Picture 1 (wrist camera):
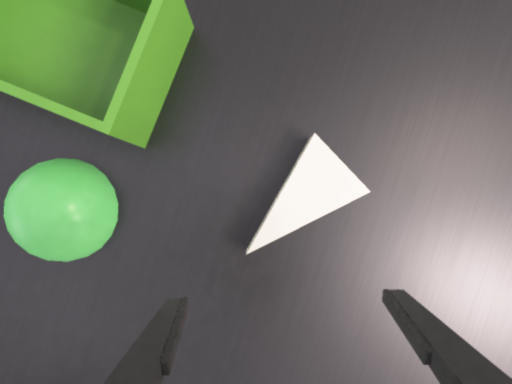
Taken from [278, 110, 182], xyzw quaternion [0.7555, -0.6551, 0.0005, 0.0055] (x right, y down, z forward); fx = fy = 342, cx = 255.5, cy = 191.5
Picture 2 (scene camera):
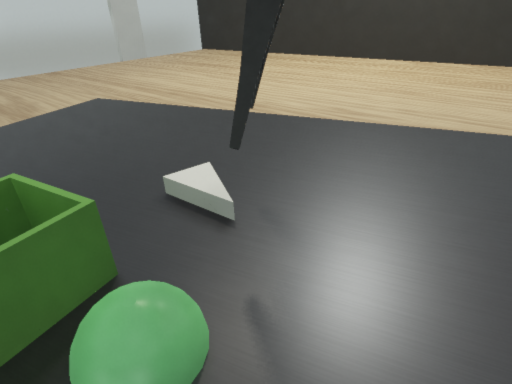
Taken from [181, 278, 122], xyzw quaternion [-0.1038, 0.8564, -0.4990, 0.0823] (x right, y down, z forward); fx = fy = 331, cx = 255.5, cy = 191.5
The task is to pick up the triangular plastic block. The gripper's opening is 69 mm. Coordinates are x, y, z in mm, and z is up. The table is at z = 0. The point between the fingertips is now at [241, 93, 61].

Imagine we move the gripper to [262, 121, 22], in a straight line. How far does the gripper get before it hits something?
All the way

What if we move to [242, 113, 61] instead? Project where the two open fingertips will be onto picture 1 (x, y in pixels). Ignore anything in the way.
[134, 290] and [328, 283]

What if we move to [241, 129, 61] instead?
[89, 289] and [283, 281]
